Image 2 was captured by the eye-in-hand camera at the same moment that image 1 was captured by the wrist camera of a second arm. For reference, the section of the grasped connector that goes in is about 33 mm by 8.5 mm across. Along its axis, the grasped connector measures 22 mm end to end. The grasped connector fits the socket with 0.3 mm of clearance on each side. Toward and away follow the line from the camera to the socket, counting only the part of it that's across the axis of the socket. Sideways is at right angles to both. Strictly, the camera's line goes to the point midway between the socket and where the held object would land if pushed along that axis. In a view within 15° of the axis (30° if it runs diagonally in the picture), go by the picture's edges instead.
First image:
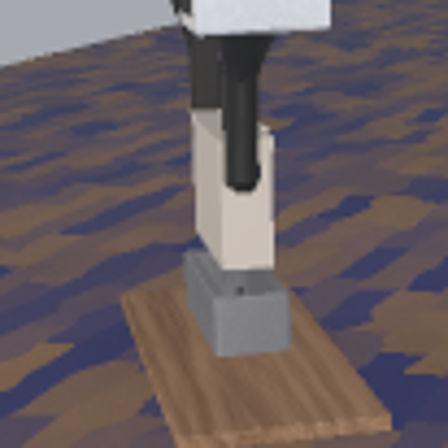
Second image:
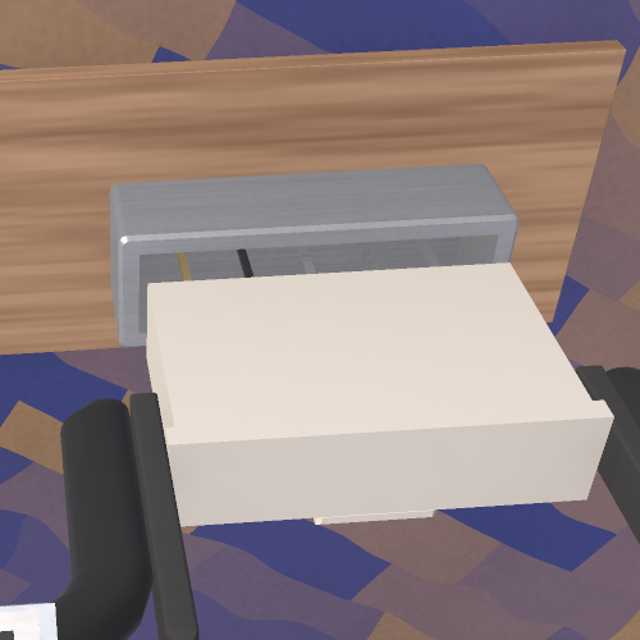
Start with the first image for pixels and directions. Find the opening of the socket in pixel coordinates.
(234, 270)
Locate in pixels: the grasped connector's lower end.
(233, 248)
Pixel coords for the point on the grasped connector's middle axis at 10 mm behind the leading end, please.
(231, 192)
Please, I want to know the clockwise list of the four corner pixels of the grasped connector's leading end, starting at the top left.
(196, 231), (242, 227), (274, 268), (223, 272)
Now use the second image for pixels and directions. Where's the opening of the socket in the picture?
(315, 285)
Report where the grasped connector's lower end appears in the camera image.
(324, 309)
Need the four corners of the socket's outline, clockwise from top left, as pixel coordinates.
(139, 254), (498, 234), (481, 313), (138, 333)
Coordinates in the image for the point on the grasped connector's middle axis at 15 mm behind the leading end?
(364, 415)
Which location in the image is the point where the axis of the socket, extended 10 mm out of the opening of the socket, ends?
(339, 350)
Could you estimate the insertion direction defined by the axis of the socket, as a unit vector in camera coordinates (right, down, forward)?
[-0.07, -0.63, 0.77]
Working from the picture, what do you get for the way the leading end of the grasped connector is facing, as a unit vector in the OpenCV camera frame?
[-0.07, -0.63, 0.77]
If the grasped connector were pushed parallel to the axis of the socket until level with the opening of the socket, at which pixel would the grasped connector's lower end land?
(315, 285)
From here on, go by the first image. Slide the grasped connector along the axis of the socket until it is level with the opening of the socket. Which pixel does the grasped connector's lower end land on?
(234, 270)
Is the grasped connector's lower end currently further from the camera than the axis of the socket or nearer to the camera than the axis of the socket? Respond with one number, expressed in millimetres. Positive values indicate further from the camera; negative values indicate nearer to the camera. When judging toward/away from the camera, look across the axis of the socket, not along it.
0.0
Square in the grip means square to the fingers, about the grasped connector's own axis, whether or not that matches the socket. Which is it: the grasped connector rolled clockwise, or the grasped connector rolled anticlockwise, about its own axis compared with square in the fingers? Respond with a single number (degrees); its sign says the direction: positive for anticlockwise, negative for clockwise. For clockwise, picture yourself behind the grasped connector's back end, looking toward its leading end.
0
